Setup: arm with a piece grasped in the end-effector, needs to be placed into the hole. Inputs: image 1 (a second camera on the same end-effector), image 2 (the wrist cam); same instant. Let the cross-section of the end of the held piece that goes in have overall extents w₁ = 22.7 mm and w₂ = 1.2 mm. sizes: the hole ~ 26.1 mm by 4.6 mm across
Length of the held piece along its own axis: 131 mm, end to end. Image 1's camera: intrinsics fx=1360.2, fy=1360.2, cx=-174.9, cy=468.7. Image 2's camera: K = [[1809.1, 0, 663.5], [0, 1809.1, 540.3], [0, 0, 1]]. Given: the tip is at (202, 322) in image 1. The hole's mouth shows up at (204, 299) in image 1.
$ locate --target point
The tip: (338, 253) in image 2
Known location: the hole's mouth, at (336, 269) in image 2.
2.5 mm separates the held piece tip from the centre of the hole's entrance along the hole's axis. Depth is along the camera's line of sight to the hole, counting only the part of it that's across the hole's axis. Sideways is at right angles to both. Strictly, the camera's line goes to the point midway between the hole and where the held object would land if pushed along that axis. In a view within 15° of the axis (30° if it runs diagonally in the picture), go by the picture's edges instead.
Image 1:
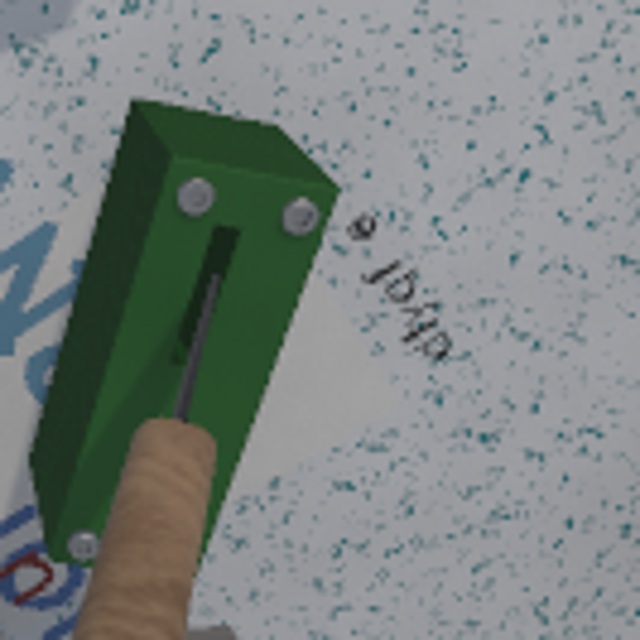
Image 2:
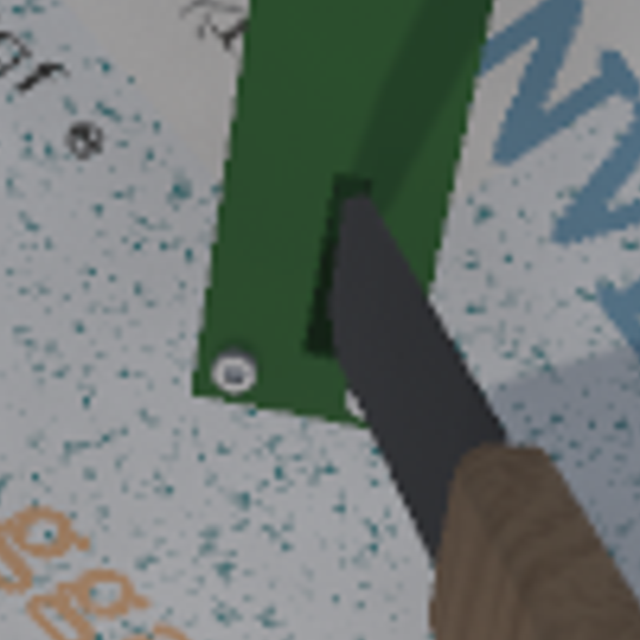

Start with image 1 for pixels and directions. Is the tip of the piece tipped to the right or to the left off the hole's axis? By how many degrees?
right, 12°
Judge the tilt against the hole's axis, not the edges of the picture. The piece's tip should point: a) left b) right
a
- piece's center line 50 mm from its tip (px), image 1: (173, 437)
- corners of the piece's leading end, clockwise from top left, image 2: (344, 200), (348, 201), (333, 304), (329, 303)
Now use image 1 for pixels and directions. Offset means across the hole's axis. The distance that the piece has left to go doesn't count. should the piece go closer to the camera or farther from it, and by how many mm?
closer to the camera, 2.5 mm
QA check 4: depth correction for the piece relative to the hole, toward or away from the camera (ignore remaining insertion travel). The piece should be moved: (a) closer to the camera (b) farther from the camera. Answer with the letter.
a
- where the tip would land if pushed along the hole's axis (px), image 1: (199, 316)
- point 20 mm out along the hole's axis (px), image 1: (230, 344)
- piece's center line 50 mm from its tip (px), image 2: (436, 441)
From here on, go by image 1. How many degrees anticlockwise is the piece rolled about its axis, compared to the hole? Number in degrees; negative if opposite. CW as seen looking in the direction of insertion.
2
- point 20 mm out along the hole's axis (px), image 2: (324, 332)
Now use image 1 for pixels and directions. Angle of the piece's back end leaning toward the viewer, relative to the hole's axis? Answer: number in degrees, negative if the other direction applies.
11
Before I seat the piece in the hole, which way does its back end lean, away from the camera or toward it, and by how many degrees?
Toward the camera, by 11 degrees.
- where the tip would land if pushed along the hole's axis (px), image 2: (340, 246)
